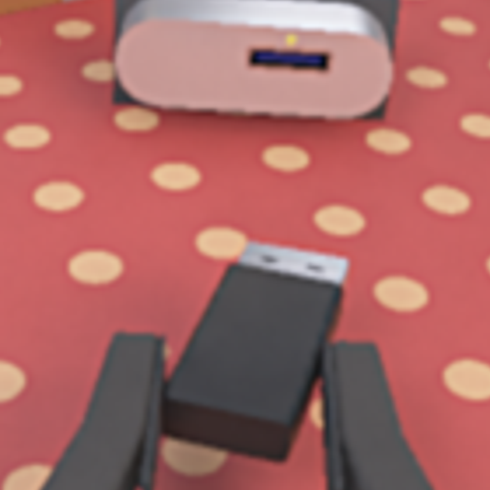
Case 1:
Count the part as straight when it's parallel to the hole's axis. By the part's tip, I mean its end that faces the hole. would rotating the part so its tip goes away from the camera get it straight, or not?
no

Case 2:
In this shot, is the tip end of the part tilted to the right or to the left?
It's tilted to the right.

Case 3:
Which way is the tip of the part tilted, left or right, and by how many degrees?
Right, 14.4 degrees

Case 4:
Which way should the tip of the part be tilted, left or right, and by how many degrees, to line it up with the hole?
Left, 14.4 degrees
